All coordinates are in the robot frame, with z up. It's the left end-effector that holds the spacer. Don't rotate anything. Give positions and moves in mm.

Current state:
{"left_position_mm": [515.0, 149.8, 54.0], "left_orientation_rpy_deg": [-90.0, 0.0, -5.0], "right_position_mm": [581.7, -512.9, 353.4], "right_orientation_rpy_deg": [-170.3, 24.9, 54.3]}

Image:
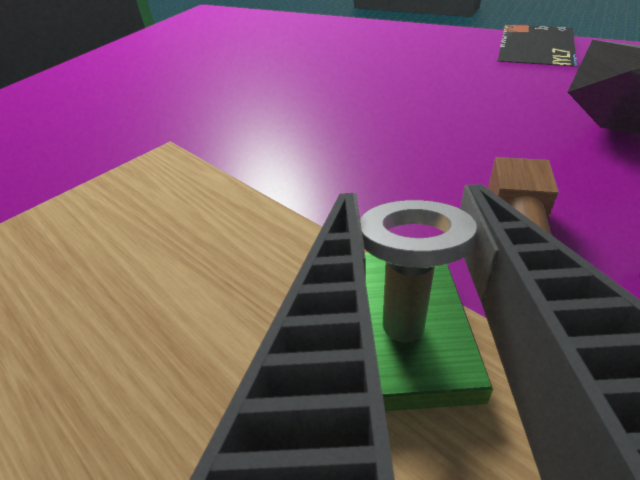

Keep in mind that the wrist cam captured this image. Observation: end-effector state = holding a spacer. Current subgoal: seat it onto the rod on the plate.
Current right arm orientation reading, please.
[-170.3, 24.9, 54.3]
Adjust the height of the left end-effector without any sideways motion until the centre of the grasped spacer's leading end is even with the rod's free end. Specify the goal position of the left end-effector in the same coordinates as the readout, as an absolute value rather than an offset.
[515.0, 149.8, 44.1]
